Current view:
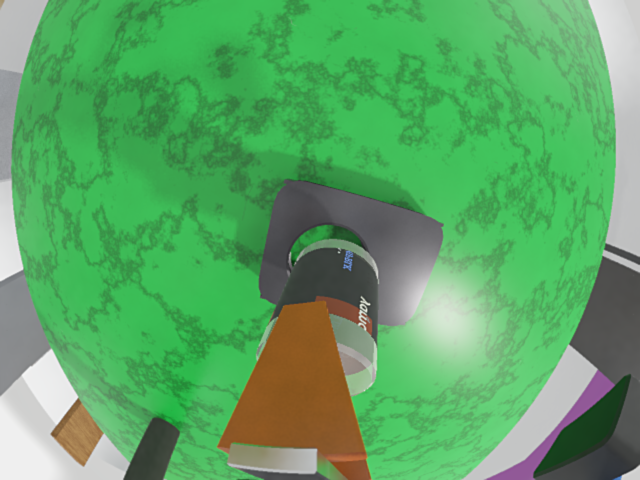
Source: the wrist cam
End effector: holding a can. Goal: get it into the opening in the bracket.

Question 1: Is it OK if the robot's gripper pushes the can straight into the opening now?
No. Tilt the can's back end 16° to the right and 13° nearer to the camera, pivoting on its leading end. Shift the can 4.0 mm to the left. Then guide it straight in.
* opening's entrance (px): [328, 264]
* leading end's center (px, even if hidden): [336, 273]
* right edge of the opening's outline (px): [367, 255]
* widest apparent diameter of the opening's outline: 79 px
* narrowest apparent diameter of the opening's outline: 74 px
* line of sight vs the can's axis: 39°
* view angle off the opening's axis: 21°
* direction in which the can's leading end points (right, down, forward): [0.18, -0.50, 0.84]
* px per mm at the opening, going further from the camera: 1.2
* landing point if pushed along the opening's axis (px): [333, 261]
